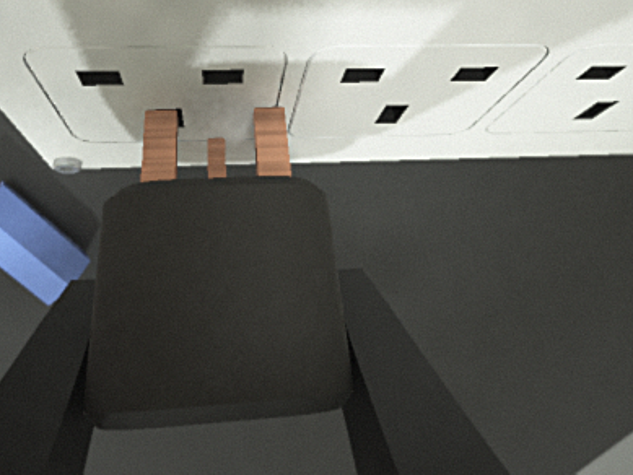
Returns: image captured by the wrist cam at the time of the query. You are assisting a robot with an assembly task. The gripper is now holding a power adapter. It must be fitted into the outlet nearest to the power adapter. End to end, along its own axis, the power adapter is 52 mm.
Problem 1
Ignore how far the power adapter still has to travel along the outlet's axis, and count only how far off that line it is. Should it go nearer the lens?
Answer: Yes
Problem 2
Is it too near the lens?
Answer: No
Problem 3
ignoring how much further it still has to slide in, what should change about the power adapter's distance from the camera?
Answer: make it closer
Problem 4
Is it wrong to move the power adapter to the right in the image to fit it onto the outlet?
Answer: Yes
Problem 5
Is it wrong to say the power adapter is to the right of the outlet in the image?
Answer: No
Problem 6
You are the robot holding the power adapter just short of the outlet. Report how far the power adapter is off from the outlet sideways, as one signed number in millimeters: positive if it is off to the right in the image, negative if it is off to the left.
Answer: +10.3 mm
